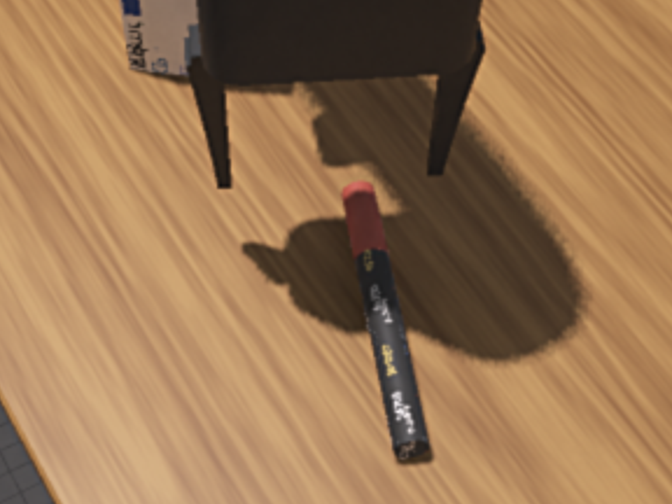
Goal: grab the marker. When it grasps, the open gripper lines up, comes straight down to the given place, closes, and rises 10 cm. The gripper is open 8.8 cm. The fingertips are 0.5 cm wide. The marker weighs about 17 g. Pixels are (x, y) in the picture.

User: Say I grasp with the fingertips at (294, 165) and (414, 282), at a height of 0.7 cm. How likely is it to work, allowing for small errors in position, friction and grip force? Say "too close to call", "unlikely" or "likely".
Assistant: too close to call
